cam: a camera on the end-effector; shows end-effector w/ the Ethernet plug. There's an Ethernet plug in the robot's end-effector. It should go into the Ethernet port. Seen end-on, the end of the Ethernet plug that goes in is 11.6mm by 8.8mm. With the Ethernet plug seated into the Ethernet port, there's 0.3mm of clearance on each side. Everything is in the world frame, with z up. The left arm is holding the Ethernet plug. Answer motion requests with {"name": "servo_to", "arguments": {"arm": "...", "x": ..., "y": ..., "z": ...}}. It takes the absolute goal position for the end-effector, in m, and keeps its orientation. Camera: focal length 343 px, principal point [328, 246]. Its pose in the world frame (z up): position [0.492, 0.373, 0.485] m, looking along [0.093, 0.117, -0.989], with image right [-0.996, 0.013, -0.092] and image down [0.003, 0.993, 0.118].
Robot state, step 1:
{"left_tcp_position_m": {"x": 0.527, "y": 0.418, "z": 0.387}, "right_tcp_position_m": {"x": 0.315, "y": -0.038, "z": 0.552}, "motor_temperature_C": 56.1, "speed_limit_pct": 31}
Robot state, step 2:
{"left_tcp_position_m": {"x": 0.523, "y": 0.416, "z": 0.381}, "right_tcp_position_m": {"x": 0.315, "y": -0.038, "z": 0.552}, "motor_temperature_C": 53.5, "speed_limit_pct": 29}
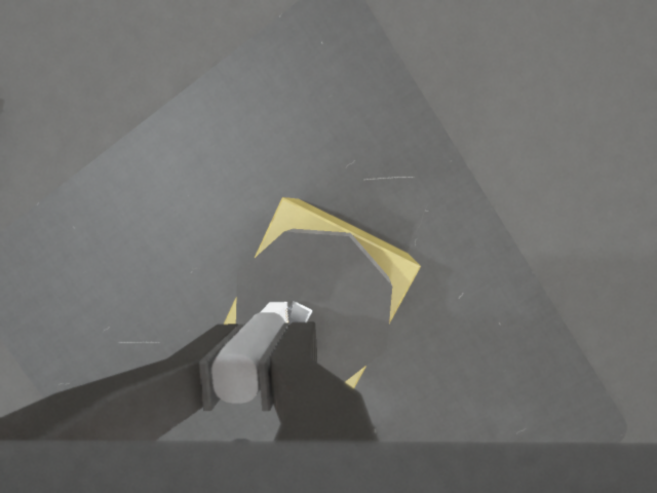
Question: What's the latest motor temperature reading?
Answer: 53.5 C
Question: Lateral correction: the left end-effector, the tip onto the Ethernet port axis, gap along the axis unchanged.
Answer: {"name": "servo_to", "arguments": {"arm": "left", "x": 0.519, "y": 0.420, "z": 0.381}}
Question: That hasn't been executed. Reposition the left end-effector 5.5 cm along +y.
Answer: {"name": "servo_to", "arguments": {"arm": "left", "x": 0.523, "y": 0.471, "z": 0.381}}
